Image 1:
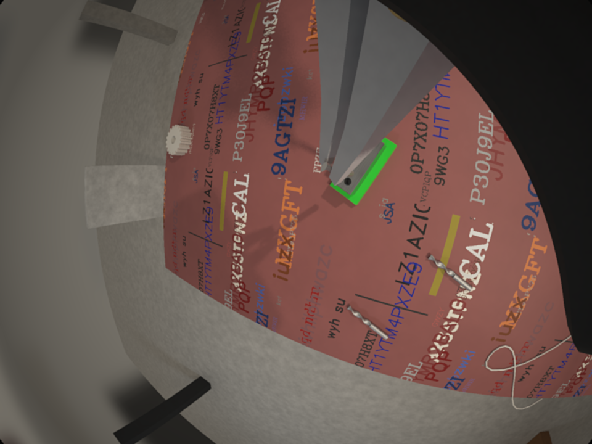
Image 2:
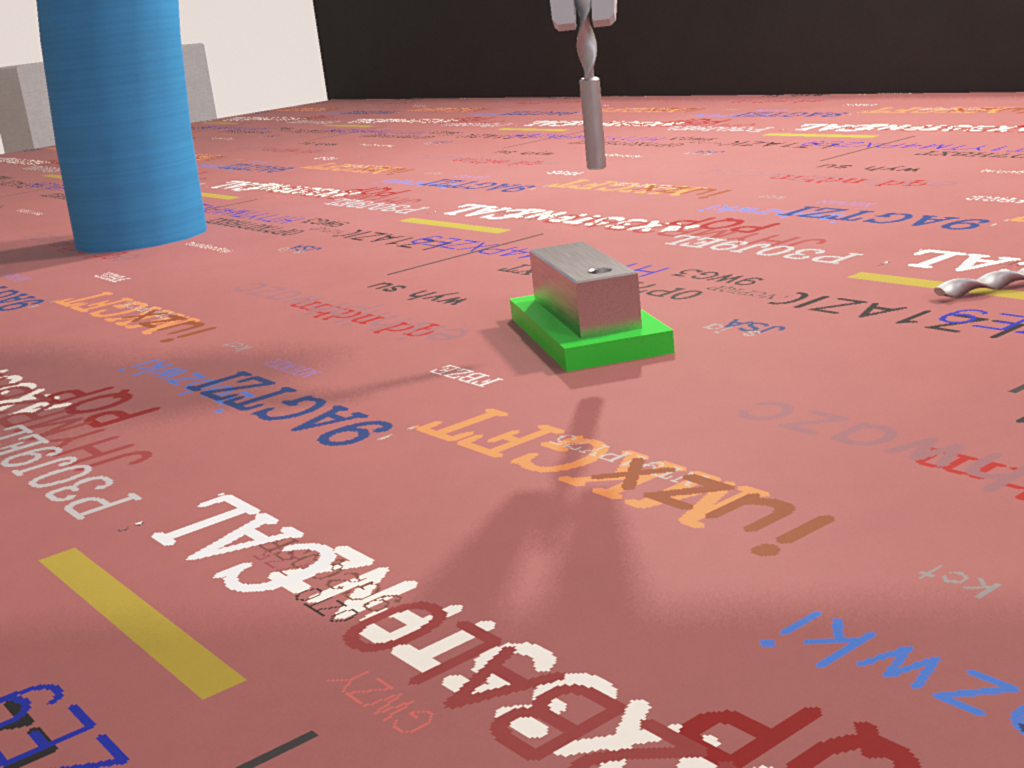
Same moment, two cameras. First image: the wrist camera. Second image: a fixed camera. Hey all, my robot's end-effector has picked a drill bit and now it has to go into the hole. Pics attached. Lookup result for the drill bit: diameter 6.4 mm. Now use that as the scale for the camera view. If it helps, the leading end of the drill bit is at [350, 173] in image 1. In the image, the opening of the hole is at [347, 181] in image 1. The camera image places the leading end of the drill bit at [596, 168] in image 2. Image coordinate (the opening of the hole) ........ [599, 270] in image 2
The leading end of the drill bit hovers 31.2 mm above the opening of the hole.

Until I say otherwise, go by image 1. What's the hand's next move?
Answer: Shift the drill bit 11 mm left and 6 mm down in the image. Then push it straight in.
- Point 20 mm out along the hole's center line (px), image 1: [342, 180]
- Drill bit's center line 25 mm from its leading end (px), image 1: [342, 171]
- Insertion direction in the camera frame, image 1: [0.46, -0.14, 0.88]
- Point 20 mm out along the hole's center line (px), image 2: [594, 209]
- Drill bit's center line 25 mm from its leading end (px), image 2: [590, 90]
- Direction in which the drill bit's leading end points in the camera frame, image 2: [0.10, 0.95, 0.30]
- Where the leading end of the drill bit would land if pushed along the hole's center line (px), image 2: [605, 262]
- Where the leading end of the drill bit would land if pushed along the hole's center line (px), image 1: [358, 175]
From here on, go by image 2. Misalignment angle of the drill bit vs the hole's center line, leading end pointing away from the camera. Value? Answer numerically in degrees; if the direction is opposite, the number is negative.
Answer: 0
